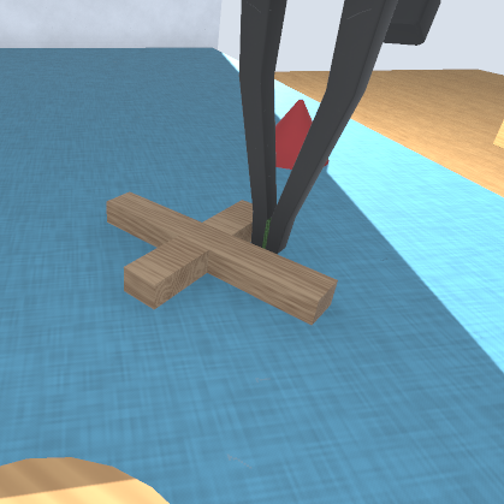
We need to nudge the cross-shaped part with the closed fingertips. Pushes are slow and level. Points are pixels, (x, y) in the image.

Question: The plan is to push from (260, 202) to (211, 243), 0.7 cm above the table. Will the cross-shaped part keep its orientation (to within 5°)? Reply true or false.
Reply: true
